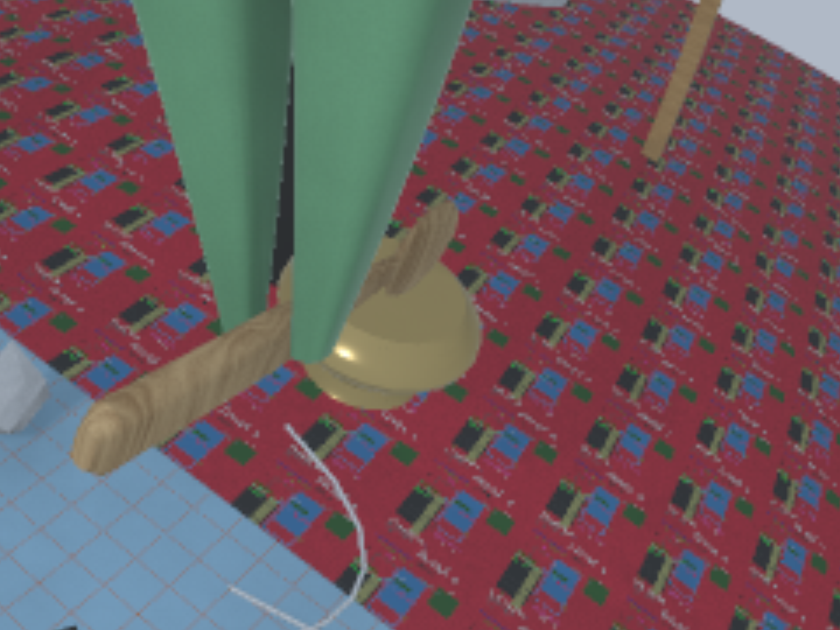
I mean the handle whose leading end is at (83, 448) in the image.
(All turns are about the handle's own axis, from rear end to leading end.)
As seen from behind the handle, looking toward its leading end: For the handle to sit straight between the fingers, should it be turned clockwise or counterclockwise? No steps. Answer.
clockwise
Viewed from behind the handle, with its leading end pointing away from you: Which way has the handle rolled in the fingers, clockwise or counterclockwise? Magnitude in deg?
counterclockwise, 18 degrees
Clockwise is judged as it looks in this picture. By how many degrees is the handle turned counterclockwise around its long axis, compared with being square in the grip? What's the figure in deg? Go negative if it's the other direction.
-18
